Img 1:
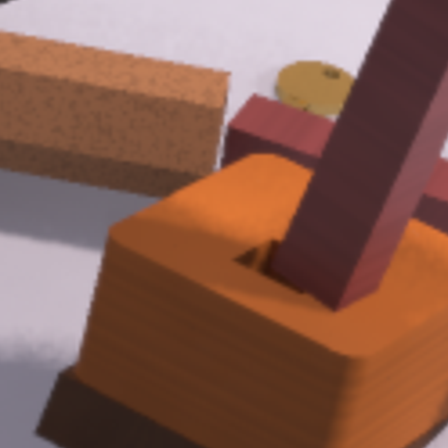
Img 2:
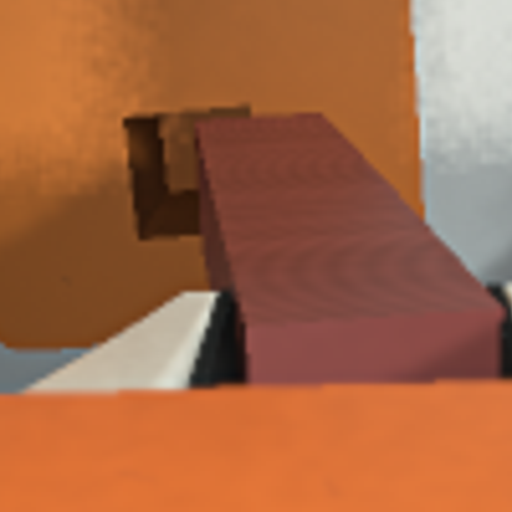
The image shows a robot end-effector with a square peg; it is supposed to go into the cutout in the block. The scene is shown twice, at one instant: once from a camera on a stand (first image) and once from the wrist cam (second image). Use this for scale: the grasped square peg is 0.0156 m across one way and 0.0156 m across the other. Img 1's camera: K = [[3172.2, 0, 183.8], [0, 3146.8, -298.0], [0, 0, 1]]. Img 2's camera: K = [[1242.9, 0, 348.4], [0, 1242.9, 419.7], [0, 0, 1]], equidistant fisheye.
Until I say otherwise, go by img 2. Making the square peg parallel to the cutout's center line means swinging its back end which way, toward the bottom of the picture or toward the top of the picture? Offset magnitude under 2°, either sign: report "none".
none

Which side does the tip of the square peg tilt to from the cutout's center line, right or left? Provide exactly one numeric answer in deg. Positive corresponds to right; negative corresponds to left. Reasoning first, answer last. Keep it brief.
Tip at x=261, y=178
50 mm back along its center line: x=314, y=294
If it were straight, that would be at x=220, y=303
The difference has a component of 93.5 px right
At about 11.85 px/mm, that's 93.5 / 11.85 = 7.9 mm
Its back end leans asin(7.9 / 50) = 9° that way, so its tip points left
=> -9

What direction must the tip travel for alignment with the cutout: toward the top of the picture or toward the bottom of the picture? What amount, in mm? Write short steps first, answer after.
Tip at x=261, y=178, cutout at x=193, y=173
Gap along the axis ≈ 1.4 mm
Pushed straight in, it lands at x=262, y=176
Its miss has a component of 3.3 px toward the bottom of the picture
Scale that way ≈ 7.87 px/mm
Offset = 3.3 / 7.87 = 0.4 mm
=> up, 0.4 mm
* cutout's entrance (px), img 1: x=287, y=265
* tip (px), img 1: x=324, y=278
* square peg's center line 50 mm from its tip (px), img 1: x=423, y=61
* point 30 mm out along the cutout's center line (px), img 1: x=323, y=126
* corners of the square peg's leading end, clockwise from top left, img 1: x=270, y=266, x=313, y=245, x=376, y=291, x=334, y=313
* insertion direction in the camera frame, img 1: [-0.22, 0.93, 0.28]
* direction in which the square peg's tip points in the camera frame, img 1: [-0.35, 0.87, 0.35]
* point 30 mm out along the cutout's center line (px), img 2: x=157, y=235
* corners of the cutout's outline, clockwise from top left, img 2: x=123, y=117, x=250, y=105, x=262, y=230, x=138, y=240
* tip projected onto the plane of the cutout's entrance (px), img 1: x=322, y=285

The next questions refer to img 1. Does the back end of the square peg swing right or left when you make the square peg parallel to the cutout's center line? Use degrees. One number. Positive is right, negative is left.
-8

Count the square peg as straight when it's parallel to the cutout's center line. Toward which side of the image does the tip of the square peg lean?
Left

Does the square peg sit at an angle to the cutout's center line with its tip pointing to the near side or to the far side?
far side

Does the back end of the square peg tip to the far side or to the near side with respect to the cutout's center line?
near side
